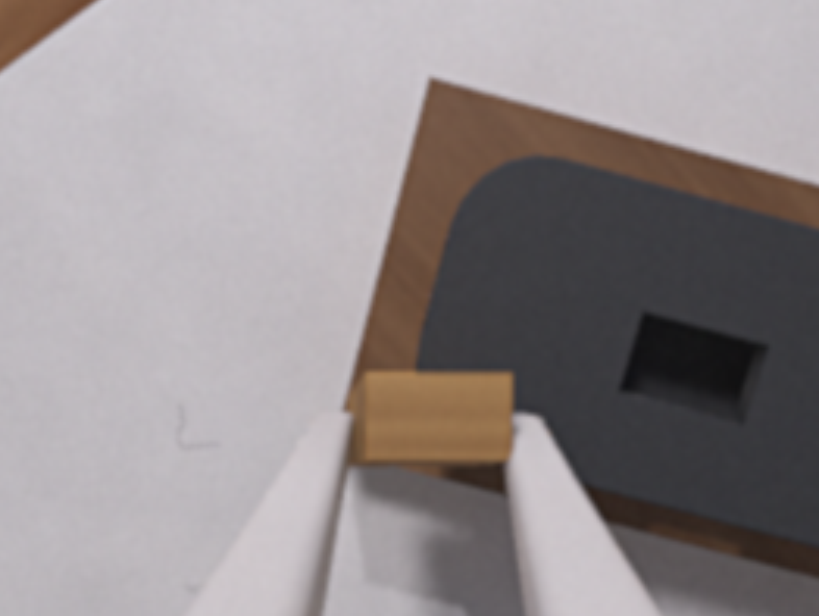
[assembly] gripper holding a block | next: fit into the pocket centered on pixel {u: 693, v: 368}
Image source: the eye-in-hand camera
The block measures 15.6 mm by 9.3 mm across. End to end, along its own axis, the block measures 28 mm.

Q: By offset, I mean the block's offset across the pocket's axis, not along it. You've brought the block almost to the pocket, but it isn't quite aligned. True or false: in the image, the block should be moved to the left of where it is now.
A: False
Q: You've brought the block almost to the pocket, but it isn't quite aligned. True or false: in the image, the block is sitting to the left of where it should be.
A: True
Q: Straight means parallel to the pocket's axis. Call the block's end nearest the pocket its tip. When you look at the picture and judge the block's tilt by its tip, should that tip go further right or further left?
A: The tip should go further right.
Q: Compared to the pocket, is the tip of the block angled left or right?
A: Left.
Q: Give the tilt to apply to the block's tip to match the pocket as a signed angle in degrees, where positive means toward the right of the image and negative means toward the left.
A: +9°
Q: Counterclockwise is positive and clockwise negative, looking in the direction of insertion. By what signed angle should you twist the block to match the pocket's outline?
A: -14°
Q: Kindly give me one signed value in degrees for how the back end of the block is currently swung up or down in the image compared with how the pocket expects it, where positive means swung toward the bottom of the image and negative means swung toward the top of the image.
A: -14°
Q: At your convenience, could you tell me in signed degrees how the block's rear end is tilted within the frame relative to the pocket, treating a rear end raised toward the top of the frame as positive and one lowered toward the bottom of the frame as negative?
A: +14°
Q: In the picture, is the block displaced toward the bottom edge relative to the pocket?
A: Yes
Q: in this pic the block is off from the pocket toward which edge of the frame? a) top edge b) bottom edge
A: b
